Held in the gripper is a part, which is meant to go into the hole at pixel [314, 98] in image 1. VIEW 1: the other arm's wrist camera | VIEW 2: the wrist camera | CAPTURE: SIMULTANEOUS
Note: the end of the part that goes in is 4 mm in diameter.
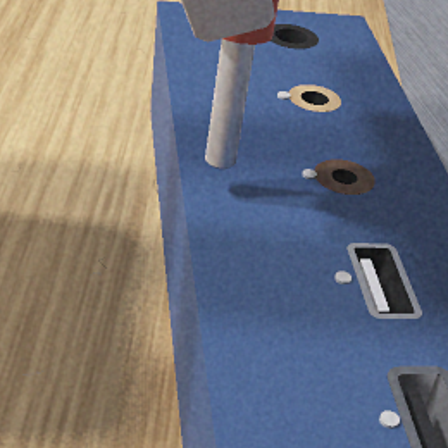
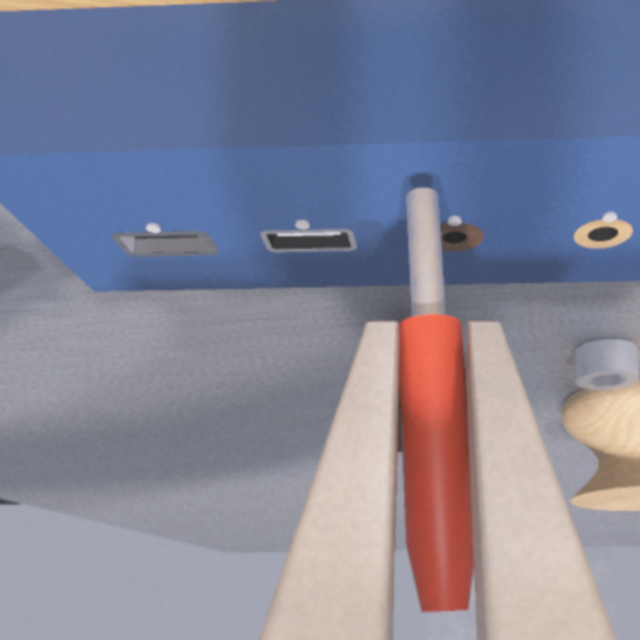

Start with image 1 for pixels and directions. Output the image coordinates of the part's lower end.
(220, 163)
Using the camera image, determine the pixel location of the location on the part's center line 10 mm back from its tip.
(230, 93)
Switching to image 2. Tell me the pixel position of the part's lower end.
(422, 192)
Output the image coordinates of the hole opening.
(602, 234)
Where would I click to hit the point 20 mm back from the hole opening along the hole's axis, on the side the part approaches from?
(614, 360)
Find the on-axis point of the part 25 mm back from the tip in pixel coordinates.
(432, 383)
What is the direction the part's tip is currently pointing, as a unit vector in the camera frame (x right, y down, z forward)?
[-0.05, -0.96, 0.29]
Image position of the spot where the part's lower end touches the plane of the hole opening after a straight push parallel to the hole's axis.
(422, 165)
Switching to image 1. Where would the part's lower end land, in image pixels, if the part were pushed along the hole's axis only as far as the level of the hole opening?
(216, 189)
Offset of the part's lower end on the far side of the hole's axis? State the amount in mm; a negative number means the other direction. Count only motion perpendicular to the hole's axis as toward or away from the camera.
-29.7
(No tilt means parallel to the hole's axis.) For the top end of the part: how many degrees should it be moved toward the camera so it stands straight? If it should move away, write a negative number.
+3°
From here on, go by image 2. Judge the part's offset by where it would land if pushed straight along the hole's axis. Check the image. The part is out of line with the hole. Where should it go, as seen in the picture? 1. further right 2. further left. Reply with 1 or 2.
1
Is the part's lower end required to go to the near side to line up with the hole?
no
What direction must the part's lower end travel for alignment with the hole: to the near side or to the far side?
far side
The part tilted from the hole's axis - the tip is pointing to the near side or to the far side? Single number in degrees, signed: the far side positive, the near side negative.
-2
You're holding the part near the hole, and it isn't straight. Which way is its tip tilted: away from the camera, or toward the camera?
toward
